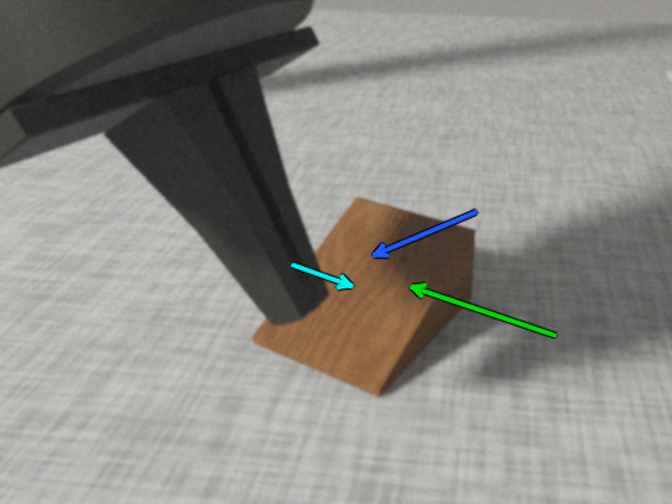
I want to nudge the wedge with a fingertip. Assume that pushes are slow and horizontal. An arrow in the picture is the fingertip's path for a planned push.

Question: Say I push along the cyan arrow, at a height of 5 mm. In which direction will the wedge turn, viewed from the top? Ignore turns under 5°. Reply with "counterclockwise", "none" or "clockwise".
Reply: none

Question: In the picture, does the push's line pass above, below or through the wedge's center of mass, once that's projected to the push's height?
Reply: Through it

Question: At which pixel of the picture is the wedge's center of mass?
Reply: (381, 284)

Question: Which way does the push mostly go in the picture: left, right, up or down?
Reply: right

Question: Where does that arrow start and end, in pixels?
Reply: From (293, 265) to (350, 285)
